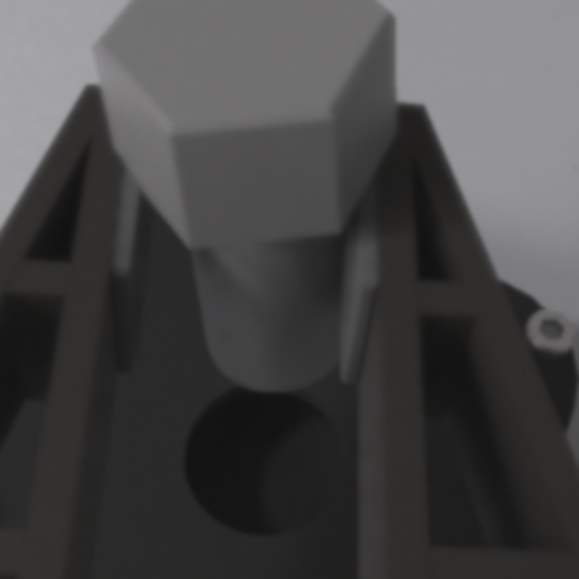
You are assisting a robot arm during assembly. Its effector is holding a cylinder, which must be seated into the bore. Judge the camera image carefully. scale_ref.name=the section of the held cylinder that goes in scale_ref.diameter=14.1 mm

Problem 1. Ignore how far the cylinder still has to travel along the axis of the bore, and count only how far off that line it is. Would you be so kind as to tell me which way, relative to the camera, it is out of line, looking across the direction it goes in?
Away from the camera

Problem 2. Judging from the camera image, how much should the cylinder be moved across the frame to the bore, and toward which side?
0.9 mm toward the left

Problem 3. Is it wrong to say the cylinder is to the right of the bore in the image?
No

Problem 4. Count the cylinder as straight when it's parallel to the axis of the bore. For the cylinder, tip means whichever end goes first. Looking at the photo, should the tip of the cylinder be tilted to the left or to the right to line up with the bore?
To the left.

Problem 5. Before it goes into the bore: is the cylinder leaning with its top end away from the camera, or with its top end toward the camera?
away

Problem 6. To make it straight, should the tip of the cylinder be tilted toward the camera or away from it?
The tip should be tilted 4° away from the camera.

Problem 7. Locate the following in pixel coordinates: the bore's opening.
(265, 455)

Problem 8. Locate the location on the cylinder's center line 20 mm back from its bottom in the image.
(264, 206)

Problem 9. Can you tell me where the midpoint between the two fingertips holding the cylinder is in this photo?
(252, 151)

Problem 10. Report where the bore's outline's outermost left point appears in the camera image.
(184, 453)

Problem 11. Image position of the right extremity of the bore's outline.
(347, 458)

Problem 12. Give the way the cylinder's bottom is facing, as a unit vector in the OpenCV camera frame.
[0.04, 0.73, 0.68]

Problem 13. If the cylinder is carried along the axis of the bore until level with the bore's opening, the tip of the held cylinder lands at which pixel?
(273, 450)

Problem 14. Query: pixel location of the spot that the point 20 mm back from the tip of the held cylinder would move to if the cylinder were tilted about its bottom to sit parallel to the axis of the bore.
(285, 218)
